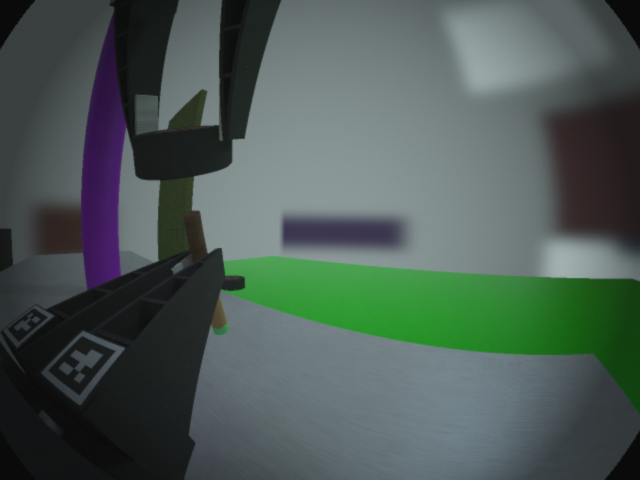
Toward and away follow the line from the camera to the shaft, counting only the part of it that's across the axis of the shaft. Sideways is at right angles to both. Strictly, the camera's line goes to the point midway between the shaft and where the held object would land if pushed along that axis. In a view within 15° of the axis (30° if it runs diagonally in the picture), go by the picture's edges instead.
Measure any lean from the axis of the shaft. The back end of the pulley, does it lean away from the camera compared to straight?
No
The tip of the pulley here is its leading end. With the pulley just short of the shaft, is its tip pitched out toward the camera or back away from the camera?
Back away from the camera
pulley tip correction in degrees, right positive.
2
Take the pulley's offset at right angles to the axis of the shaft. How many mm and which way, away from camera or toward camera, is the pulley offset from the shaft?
5.8 mm away from the camera.
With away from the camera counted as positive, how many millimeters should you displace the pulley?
-5.8 mm
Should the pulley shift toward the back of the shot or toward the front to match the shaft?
Toward the front
